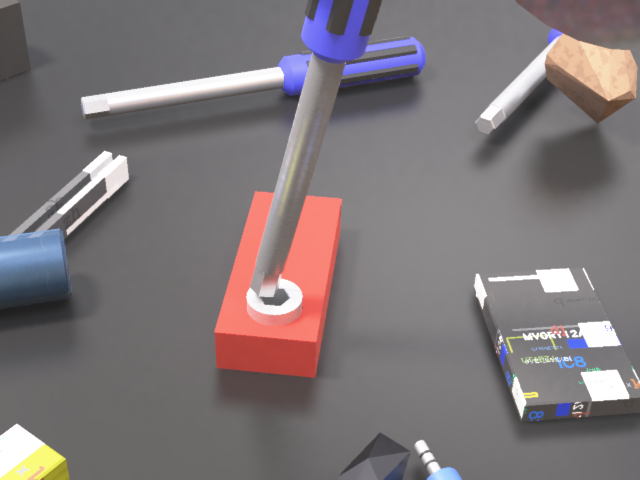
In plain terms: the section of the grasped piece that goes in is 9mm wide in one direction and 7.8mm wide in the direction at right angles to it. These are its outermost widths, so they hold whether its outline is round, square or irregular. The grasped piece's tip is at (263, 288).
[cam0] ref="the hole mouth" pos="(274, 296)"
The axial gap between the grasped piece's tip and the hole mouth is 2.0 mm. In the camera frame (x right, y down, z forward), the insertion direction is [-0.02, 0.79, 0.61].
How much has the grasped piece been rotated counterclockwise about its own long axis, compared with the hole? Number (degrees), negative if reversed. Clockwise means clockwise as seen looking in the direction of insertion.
18
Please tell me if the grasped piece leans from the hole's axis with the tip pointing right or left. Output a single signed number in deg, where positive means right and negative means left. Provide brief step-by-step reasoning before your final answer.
Tip at (263, 288)
50 mm back along its center line: (300, 158)
If it were straight, that would be at (261, 150)
The difference has a component of 39.1 px right
At about 3.64 px/mm, that's 39.1 / 3.64 = 10.7 mm
Its rear end leans asin(10.7 / 50) = 12° that way, so its tip points left
=> -12
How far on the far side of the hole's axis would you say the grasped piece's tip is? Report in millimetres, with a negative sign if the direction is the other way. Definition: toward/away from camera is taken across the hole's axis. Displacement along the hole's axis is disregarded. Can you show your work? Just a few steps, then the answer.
Tip at (263, 288), hole at (274, 296)
Gap along the axis ≈ 2.0 mm
Pushed straight in, it lands at (263, 293)
Its miss has a component of 2.5 px farther from the camera
Scale that way ≈ 2.14 px/mm
Offset = 2.5 / 2.14 = 1.2 mm
=> 1.2
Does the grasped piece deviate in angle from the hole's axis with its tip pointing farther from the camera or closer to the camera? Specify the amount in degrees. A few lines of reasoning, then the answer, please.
If it were straight, the grasped piece would be seen about 50° from end-on
It's seen about 48° from end-on
Its rear end leans 50 - 48 = 2° closer to the camera, so its tip points farther from the camera
=> Farther, 2°
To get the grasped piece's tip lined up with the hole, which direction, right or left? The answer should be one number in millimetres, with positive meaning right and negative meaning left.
3.3
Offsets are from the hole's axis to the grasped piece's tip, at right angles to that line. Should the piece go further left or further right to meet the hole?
right
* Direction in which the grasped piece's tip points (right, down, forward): [-0.24, 0.75, 0.62]
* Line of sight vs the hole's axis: 49°
